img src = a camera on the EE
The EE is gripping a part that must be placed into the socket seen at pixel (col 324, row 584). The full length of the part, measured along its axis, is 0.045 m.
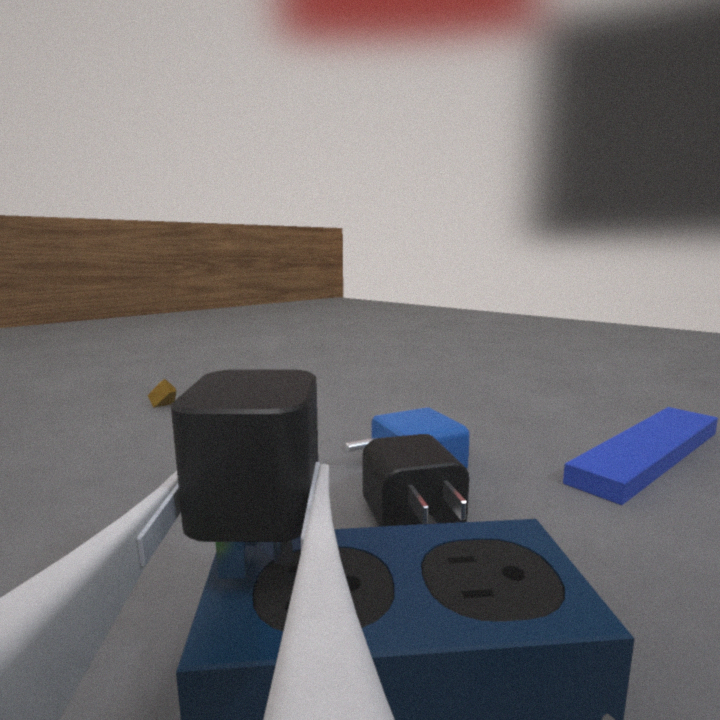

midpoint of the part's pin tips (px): (259, 560)
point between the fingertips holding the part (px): (257, 473)
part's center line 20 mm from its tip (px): (255, 487)
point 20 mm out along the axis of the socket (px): (322, 507)
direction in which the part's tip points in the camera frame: [0.00, 0.97, 0.24]
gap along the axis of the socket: 2.0 mm
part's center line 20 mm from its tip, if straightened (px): (255, 486)
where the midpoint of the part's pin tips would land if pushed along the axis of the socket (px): (260, 567)
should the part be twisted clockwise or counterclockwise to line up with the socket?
counterclockwise
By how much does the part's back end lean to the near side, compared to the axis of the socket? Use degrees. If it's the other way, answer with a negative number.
1
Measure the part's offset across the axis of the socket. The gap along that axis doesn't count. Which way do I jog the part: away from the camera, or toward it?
toward
